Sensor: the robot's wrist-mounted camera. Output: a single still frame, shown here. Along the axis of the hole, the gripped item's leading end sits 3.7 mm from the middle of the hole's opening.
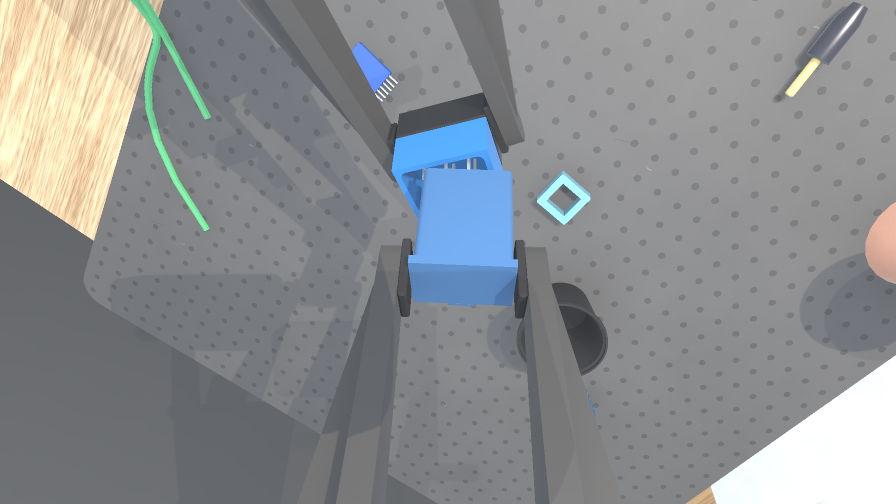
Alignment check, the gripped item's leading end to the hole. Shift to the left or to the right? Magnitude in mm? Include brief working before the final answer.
Leading end at x=467, y=189, hole at x=449, y=186
Gap along the axis ≈ 3.7 mm
Pushed straight in, it lands at x=467, y=179
Its miss has a component of 18.3 px to the right
Scale that way ≈ 3.93 px/mm
Offset = 18.3 / 3.93 = 4.7 mm
Final answer: Left, 4.7 mm

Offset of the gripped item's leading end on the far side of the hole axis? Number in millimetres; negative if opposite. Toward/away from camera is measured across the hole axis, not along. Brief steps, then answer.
Leading end at x=467, y=189, hole at x=449, y=186
Gap along the axis ≈ 3.7 mm
Pushed straight in, it lands at x=467, y=179
Its miss has a component of 7.1 px nearer to the camera
Scale that way ≈ 2.85 px/mm
Offset = 7.1 / 2.85 = 2.5 mm
Final answer: -2.5

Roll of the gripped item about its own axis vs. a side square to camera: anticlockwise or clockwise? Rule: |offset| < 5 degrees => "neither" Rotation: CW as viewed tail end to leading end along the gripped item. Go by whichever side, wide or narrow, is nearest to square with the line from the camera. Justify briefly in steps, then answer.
Across its leading end, its midline runs from x=425, y=188 to x=510, y=191
Square to the camera, that would run from x=425, y=187 to x=510, y=192
So it's rolled about 1° anticlockwise
Final answer: neither

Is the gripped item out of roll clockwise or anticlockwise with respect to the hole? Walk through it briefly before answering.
Across its leading end, its midline runs from x=425, y=188 to x=510, y=191
Matched to the hole, that would run from x=428, y=197 to x=509, y=182
So it's rolled about 17° clockwise
Final answer: Clockwise

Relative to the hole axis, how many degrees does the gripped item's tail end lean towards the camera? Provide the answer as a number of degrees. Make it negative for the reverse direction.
-1
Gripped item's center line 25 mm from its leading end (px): x=463, y=272
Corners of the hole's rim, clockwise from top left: x=399, y=174, x=482, y=155, x=497, y=197, x=420, y=213
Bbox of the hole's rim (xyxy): [399, 155, 497, 213]
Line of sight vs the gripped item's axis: 46 degrees
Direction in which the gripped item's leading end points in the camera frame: [0.06, -0.80, 0.60]
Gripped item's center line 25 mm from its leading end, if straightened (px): x=467, y=271
